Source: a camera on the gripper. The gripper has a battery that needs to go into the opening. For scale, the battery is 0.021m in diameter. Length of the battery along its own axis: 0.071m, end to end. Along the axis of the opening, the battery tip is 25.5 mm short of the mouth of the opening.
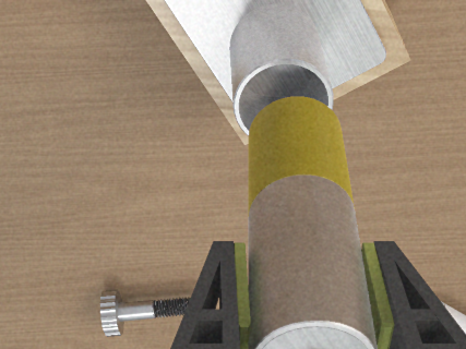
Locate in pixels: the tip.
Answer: (294, 136)

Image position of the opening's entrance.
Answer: (283, 105)

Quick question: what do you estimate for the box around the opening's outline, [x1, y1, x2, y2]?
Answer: [238, 64, 328, 143]

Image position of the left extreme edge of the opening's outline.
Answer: (239, 113)

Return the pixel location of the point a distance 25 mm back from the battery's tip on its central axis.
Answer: (300, 202)

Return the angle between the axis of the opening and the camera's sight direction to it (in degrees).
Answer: 30

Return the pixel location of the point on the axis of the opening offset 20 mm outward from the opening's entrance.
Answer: (290, 148)

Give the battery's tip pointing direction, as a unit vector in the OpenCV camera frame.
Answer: [0.05, -0.65, 0.76]

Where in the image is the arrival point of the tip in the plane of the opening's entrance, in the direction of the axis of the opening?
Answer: (285, 81)

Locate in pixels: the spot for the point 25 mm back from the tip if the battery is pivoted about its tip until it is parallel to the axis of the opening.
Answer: (305, 202)

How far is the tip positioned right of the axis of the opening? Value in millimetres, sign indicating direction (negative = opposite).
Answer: 1.5

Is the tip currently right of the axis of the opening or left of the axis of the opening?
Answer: Right

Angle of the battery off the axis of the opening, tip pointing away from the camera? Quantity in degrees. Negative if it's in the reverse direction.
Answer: 1

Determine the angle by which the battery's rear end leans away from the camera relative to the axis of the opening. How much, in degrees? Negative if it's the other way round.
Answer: -1

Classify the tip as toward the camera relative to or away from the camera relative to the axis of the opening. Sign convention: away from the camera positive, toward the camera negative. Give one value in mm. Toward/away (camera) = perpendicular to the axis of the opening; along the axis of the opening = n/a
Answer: -6.5

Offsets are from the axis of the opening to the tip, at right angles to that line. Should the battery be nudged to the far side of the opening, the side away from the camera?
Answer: Yes
